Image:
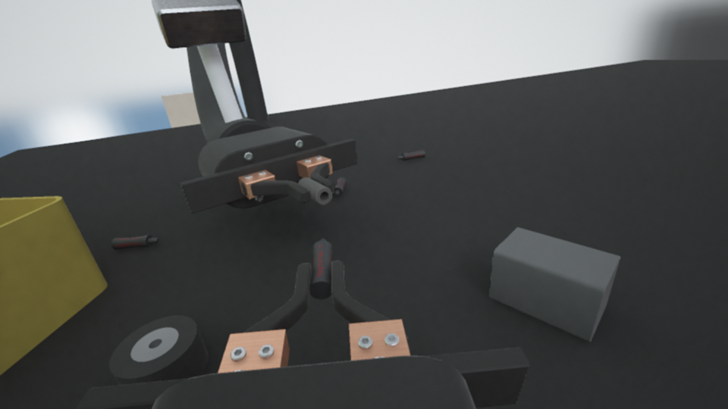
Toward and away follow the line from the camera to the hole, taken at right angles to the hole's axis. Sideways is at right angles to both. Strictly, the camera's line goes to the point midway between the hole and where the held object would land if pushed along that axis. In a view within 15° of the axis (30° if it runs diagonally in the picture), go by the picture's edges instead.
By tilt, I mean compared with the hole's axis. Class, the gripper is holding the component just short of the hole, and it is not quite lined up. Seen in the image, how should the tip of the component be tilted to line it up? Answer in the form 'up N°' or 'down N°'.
down 26°
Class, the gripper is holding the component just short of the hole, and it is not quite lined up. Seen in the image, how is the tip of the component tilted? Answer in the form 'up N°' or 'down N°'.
up 26°
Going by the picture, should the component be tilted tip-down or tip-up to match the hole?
tip-down
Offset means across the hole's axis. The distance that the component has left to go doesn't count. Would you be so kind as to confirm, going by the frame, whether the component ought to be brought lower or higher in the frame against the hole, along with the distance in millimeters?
Higher, 18 mm
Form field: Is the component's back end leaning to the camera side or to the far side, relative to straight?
The back end leans 16° to the camera side.
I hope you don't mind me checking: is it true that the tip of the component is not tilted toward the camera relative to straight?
Yes
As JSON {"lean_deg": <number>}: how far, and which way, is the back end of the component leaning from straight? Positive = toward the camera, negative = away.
{"lean_deg": 16}
